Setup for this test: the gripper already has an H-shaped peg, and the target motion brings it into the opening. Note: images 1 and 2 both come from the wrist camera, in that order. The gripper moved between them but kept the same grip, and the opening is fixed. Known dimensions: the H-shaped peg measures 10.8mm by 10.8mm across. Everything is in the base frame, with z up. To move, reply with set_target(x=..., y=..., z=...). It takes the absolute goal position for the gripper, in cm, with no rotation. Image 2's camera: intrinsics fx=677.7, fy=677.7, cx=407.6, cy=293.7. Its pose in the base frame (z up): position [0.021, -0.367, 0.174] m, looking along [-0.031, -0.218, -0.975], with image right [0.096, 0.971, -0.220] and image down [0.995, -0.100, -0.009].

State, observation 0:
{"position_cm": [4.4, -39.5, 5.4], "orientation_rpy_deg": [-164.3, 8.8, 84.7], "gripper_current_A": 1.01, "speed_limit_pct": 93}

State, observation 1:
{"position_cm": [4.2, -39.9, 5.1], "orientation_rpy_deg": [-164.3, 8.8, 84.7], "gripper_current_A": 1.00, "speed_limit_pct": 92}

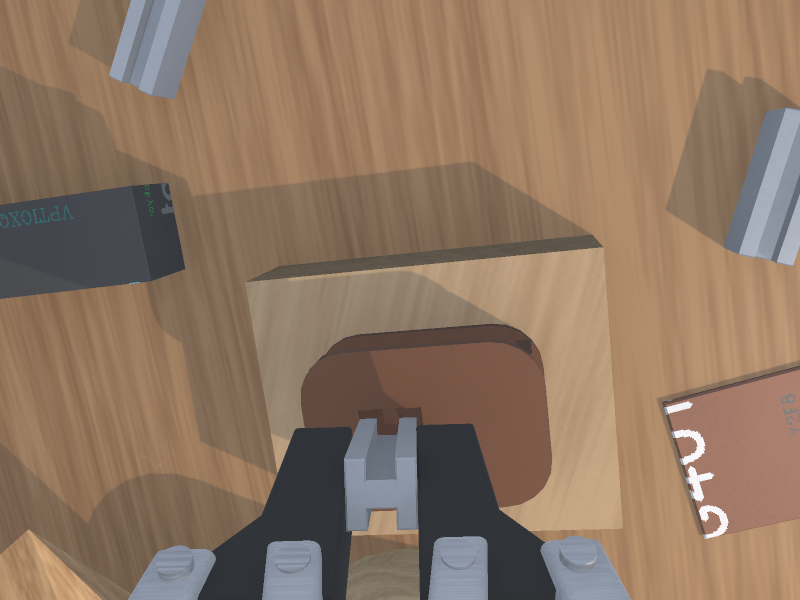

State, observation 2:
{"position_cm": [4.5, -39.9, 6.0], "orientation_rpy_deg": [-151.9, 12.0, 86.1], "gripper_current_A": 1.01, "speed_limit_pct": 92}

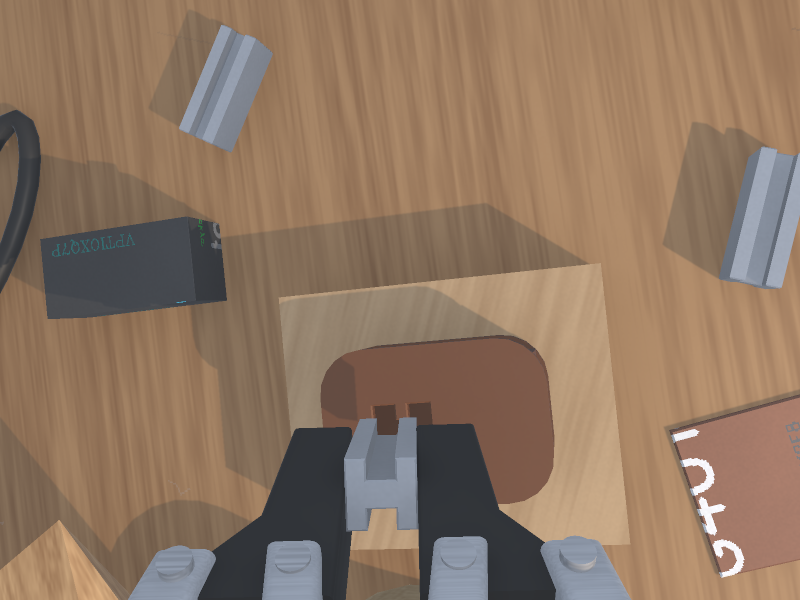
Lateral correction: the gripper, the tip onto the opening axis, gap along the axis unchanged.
set_target(x=4.5, y=-39.9, z=6.0)
